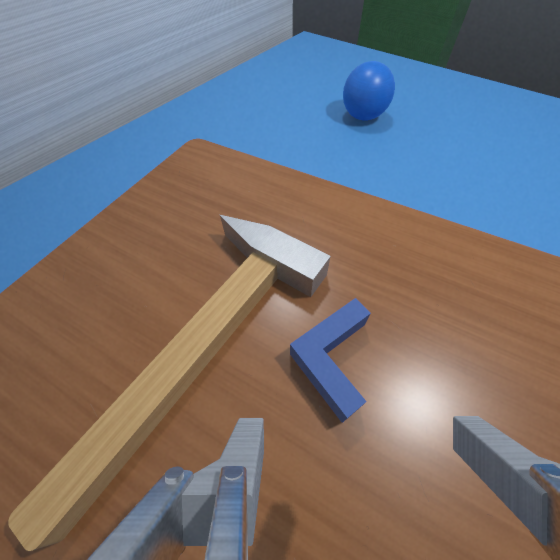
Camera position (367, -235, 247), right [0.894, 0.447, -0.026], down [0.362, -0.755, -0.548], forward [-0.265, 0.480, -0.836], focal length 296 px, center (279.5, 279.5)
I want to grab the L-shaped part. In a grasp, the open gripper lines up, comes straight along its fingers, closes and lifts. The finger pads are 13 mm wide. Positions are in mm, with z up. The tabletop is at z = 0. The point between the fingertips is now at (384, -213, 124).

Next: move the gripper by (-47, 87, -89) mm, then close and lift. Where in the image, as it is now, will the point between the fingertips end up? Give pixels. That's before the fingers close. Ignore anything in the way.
(314, 308)

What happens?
The fingers miss it, and close on air.

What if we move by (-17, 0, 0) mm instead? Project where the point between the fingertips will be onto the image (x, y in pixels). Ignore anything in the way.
(315, 412)

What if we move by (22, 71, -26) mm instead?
(429, 327)

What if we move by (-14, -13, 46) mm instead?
(318, 437)

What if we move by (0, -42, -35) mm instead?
(306, 552)
